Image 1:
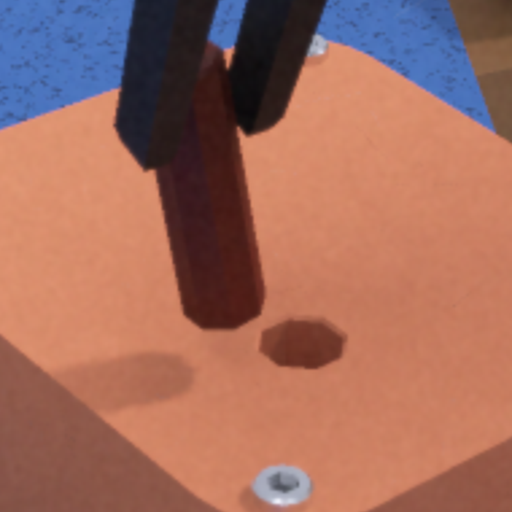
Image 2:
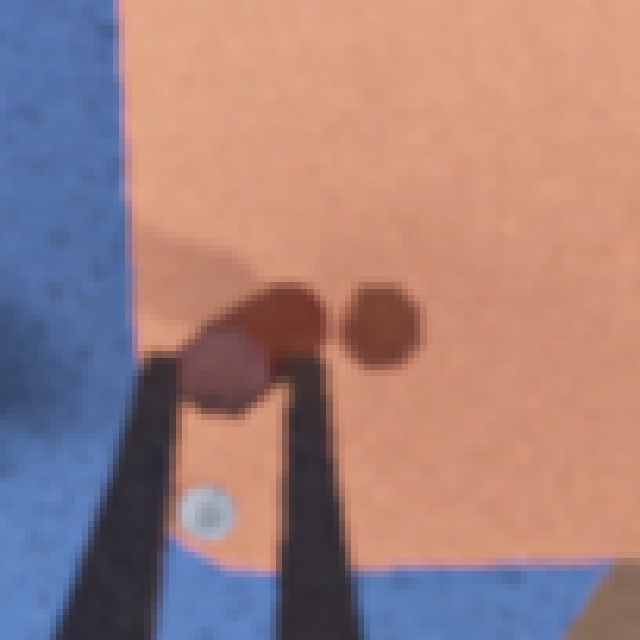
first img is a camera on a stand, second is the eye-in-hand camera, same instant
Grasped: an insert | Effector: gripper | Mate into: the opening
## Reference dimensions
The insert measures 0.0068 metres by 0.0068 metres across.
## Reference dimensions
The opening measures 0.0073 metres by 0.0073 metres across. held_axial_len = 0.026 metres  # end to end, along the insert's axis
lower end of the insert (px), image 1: [225, 308]
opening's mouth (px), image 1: [301, 341]
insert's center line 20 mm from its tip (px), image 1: [190, 117]
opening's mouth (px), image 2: [379, 327]
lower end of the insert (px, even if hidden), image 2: [290, 323]
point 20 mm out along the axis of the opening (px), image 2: [384, 377]
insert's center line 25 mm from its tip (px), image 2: [223, 371]
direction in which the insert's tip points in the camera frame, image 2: [0.17, -0.19, 0.97]
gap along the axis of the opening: 5.6 mm
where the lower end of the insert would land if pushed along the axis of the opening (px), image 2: [291, 310]
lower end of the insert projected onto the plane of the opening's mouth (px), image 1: [223, 361]
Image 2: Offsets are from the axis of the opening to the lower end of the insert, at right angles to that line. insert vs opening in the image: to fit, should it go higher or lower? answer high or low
low
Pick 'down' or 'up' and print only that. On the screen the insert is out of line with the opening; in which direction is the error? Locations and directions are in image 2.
up
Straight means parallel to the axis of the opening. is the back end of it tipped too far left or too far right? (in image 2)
left
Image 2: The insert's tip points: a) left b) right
b
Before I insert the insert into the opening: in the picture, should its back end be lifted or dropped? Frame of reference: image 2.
Dropped
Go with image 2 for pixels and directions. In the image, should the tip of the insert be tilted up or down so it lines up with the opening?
up
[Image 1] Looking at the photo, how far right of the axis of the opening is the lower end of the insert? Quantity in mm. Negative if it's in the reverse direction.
-6.7
